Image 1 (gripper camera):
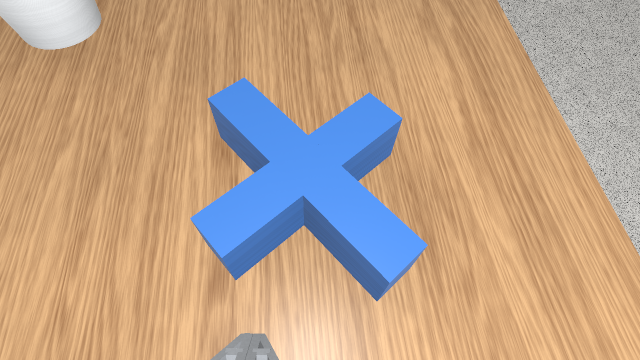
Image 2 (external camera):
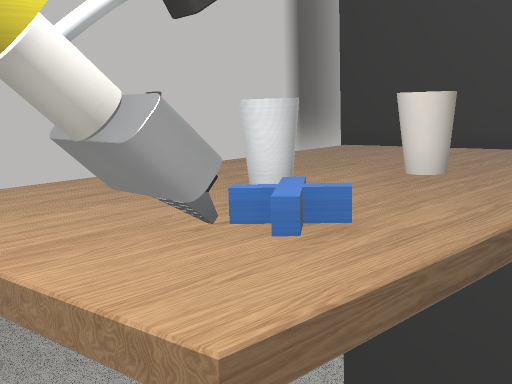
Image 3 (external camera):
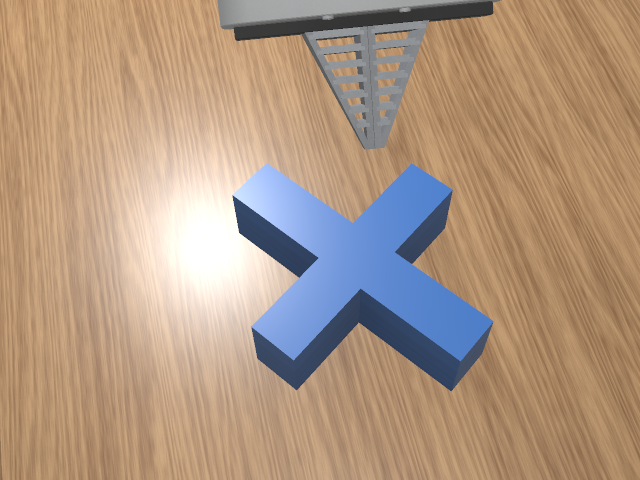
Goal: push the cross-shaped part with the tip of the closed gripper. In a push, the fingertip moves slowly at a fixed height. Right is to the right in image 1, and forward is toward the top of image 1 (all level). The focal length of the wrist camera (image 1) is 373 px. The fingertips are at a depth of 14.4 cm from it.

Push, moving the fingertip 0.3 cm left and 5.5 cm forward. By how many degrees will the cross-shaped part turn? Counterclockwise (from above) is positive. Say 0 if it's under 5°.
-19
